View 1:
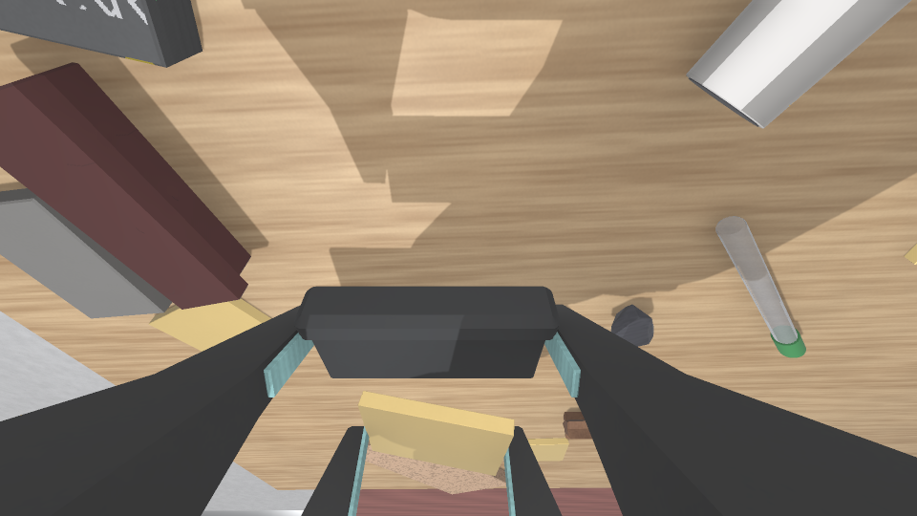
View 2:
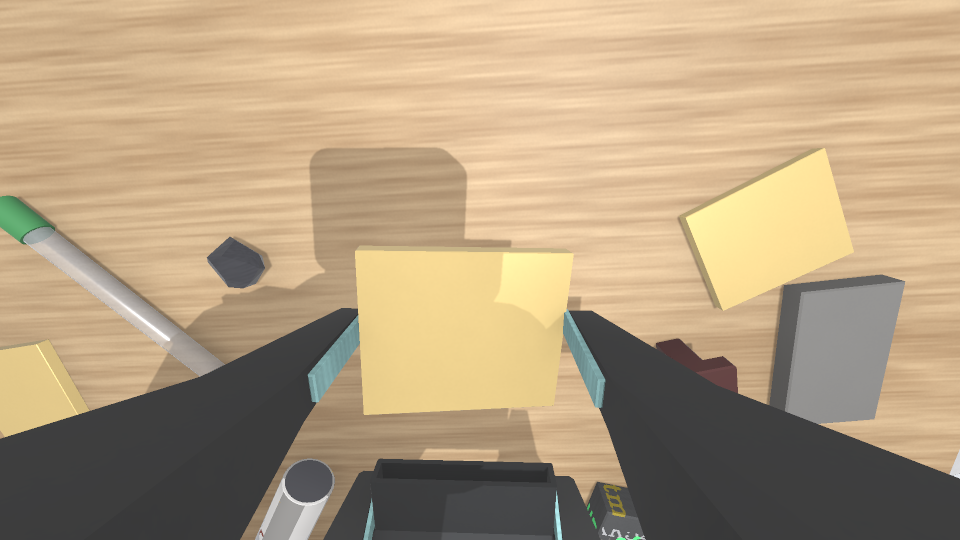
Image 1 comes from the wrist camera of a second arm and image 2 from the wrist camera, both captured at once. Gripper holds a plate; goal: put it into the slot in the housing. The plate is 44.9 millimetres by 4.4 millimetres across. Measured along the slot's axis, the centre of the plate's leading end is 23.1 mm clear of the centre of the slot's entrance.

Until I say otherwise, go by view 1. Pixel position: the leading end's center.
(435, 412)
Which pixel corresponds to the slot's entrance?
(432, 363)
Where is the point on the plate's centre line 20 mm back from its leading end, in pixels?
(434, 437)
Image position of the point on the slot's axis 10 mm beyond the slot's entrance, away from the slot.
(434, 382)
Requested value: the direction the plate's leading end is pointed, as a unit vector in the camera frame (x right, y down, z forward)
[0.05, -0.73, -0.68]
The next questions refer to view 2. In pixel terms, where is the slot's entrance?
(463, 472)
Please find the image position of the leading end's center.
(461, 404)
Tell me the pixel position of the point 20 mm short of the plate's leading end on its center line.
(464, 329)
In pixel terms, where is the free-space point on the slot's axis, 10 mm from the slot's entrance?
(462, 441)
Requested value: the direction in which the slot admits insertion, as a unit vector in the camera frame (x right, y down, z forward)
[0.00, 0.96, 0.29]
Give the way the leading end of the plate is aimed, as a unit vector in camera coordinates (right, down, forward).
[-0.05, 0.95, 0.30]
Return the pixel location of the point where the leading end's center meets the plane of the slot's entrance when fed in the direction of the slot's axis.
(462, 479)
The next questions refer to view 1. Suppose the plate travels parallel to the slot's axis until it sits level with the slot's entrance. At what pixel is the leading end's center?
(432, 372)
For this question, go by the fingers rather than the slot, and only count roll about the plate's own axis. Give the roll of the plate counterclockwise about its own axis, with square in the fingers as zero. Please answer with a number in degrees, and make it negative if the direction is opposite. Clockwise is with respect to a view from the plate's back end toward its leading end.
10
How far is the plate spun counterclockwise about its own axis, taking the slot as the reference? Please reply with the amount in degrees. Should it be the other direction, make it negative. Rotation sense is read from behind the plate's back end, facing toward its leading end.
10
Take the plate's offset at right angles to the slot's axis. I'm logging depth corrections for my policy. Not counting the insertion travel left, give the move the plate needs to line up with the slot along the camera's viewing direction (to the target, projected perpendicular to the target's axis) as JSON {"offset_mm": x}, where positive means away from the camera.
{"offset_mm": 2.3}
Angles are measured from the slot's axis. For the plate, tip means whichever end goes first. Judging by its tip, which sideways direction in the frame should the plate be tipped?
Left
